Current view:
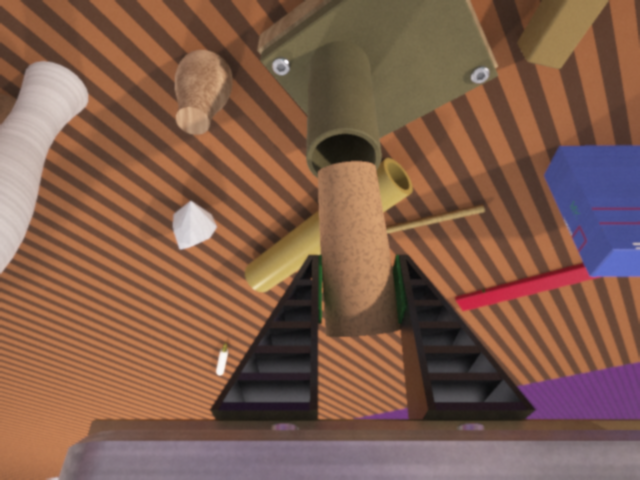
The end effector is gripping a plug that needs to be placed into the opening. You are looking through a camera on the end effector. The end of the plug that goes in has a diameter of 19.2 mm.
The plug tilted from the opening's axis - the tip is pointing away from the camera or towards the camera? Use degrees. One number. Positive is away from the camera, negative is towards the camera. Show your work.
If it were straight, the plug would be seen about 43° from end-on
It's seen about 74° from end-on
Its tail end leans 74 - 43 = 31° away from the camera, so its tip points towards the camera
Answer: -31
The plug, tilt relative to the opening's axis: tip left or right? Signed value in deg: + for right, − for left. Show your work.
Tip at [346, 170]
30 mm back along its center line: [357, 275]
If it were straight, that would be at [351, 255]
The difference has a component of 5.4 px right
At about 3.84 px/mm, that's 5.4 / 3.84 = 1.4 mm
Its tail end leans asin(1.4 / 30) = 3° that way, so its tip points left
Answer: -3
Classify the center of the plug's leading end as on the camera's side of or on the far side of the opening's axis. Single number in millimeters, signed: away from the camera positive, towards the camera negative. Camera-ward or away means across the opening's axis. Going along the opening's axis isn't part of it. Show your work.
Tip at [346, 170], opening at [343, 159]
Gap along the axis ≈ 7.4 mm
Pushed straight in, it lands at [345, 153]
Its miss has a component of 6.1 px towards the camera
Scale that way ≈ 2.57 px/mm
Offset = 6.1 / 2.57 = 2.4 mm
Answer: -2.4
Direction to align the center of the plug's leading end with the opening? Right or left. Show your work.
Tip at [346, 170], opening at [343, 159]
Gap along the axis ≈ 7.4 mm
Pushed straight in, it lands at [345, 153]
Its miss has a component of 2.2 px right
Scale that way ≈ 3.35 px/mm
Offset = 2.2 / 3.35 = 0.7 mm
Answer: Left
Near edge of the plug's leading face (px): [347, 162]
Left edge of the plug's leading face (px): [317, 173]
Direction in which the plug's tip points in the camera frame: [-0.09, -0.99, 0.13]
